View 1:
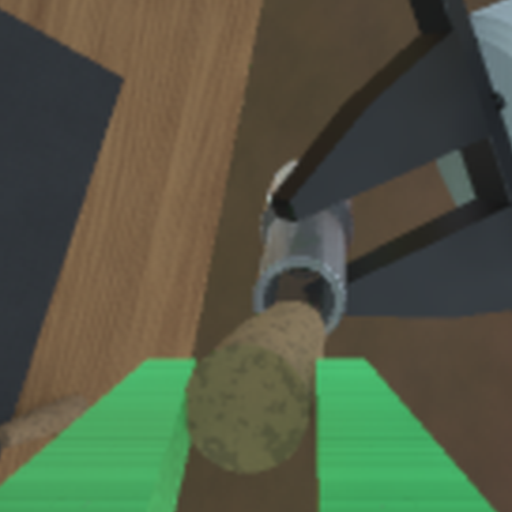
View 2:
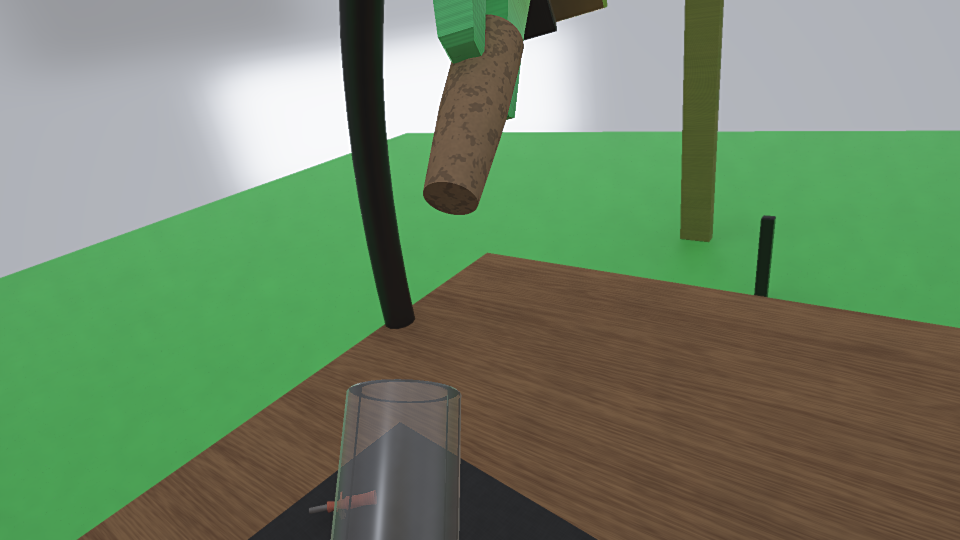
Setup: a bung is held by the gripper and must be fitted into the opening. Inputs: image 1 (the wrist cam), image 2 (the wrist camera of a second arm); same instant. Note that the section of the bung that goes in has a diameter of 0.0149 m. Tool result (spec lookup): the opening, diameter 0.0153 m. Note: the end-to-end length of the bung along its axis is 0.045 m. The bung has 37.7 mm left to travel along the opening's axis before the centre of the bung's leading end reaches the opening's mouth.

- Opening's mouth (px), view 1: [299, 301]
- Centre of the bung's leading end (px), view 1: [292, 333]
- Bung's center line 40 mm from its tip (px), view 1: [251, 397]
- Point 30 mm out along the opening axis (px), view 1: [292, 358]
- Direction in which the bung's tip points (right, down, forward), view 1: [0.11, 0.01, 0.99]
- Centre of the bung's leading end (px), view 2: [450, 199]
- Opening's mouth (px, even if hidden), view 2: [404, 392]
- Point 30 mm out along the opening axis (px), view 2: [413, 240]
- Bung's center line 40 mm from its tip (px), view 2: [487, 57]
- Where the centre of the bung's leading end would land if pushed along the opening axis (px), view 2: [445, 388]
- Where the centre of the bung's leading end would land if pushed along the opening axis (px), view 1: [300, 266]

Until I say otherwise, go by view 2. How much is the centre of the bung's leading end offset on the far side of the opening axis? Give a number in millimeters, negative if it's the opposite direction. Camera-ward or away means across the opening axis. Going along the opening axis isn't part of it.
-3.6

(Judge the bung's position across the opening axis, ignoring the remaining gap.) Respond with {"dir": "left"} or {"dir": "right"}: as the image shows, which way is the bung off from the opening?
{"dir": "right"}

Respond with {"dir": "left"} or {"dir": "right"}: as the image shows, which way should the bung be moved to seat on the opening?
{"dir": "left"}

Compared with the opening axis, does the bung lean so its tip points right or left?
Left

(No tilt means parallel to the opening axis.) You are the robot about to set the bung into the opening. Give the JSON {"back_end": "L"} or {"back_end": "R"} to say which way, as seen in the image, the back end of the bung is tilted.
{"back_end": "R"}

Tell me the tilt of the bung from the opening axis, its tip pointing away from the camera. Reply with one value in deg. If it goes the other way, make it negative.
0
